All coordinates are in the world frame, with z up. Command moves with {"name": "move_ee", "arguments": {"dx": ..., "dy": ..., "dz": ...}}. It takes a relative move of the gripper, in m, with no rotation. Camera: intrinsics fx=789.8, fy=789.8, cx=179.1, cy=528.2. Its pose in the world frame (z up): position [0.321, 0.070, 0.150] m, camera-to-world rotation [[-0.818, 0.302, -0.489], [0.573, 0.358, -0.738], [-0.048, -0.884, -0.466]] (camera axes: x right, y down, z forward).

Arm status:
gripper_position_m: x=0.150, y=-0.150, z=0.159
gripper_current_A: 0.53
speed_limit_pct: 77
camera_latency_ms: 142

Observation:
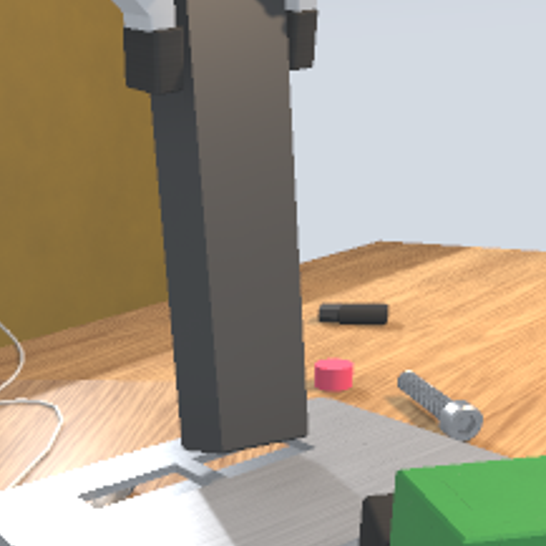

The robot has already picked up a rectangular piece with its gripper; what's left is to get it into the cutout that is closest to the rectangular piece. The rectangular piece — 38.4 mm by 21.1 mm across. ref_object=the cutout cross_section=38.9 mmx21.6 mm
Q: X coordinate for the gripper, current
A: 0.150
